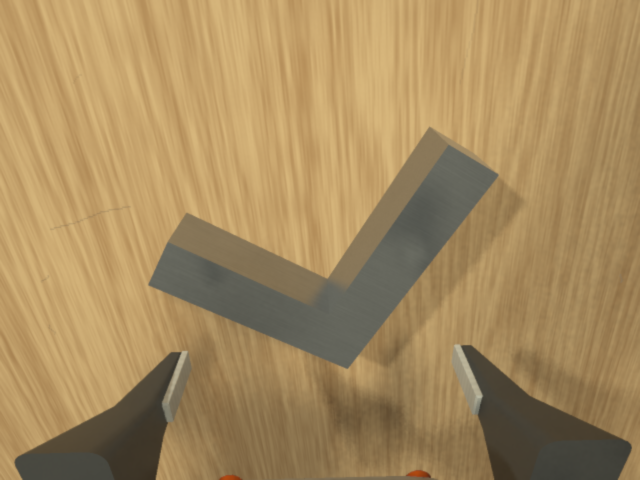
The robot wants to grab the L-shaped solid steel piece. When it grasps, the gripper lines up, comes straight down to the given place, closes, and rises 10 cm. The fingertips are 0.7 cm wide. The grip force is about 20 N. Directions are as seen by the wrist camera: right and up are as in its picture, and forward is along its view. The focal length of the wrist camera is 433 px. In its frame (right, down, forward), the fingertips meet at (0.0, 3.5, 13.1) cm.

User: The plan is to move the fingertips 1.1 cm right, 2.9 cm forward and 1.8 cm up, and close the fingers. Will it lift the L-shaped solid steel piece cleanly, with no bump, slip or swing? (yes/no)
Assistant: no

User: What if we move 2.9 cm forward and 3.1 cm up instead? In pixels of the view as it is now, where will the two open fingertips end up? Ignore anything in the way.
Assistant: (213, 253) and (428, 248)

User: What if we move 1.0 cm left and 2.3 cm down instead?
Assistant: (157, 434) and (419, 427)

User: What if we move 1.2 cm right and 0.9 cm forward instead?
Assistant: (236, 351) and (481, 345)
